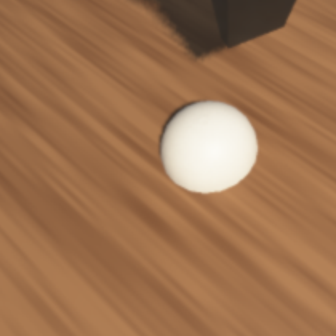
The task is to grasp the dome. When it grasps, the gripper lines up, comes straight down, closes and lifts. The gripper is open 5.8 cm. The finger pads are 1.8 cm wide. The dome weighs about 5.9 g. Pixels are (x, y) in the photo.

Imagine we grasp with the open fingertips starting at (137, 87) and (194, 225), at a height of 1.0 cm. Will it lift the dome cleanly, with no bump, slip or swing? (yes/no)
no
